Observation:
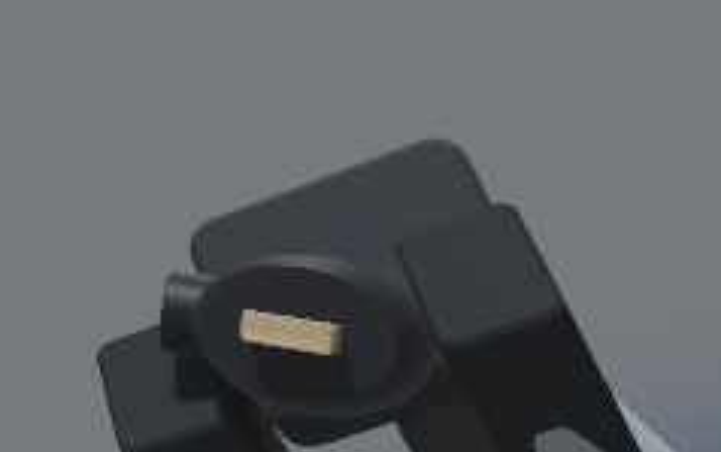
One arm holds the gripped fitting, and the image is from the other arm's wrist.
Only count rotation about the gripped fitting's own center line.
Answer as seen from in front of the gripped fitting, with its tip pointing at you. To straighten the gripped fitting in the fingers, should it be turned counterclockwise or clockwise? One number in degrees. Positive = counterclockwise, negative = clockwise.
29.6
